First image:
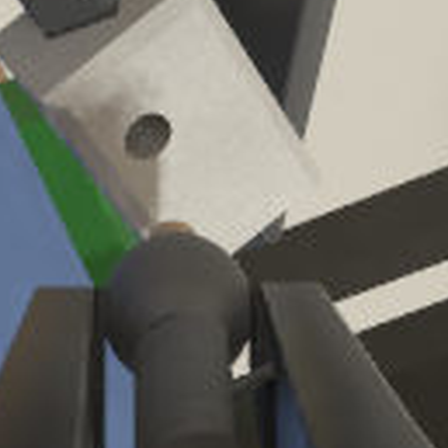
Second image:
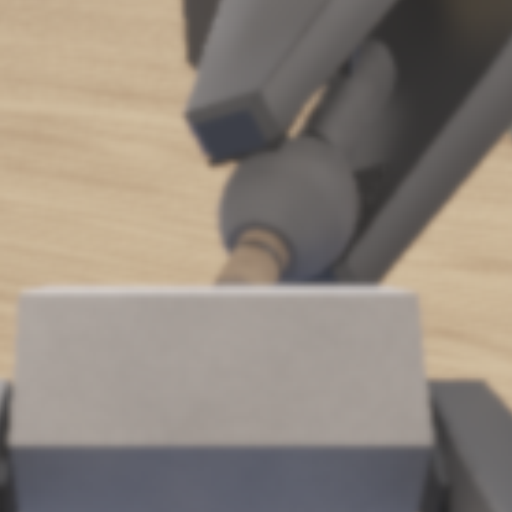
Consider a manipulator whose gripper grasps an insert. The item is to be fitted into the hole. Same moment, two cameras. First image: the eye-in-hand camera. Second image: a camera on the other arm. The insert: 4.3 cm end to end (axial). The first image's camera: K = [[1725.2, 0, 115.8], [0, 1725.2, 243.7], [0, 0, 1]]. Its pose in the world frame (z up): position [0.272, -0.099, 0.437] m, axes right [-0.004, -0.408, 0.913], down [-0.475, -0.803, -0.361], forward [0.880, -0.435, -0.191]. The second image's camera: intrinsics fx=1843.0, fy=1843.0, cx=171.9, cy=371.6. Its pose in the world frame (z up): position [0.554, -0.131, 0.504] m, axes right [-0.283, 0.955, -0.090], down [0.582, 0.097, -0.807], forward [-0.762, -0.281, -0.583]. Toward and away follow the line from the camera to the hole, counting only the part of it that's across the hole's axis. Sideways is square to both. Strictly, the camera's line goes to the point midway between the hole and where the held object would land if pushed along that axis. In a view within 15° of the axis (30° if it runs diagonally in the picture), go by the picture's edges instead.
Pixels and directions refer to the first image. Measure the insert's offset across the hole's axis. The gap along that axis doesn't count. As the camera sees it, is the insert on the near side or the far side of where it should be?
the far side
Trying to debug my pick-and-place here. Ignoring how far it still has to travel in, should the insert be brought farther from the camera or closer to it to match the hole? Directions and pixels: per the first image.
Closer
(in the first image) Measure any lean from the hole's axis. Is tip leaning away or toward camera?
away
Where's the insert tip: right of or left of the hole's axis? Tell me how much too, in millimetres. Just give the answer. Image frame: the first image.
Left, 5.4 mm
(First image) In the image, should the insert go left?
No
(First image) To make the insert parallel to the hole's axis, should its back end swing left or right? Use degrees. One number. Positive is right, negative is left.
14
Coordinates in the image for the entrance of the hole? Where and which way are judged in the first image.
x=147, y=136
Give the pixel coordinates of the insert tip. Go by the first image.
x=172, y=242
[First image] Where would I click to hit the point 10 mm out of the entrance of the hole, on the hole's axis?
x=193, y=183
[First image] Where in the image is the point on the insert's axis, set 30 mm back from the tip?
x=182, y=390
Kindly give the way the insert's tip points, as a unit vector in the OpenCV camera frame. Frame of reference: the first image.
[0.00, -0.40, 0.92]
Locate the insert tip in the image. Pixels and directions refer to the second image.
x=236, y=296
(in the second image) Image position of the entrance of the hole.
x=278, y=367
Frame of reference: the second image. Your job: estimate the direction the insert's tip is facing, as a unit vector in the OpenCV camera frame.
[-0.36, 0.60, -0.72]
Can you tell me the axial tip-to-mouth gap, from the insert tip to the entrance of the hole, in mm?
11.2 mm
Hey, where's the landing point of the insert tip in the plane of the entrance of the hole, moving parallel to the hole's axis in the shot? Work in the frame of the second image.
x=238, y=399
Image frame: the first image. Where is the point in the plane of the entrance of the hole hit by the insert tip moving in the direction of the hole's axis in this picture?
x=123, y=188
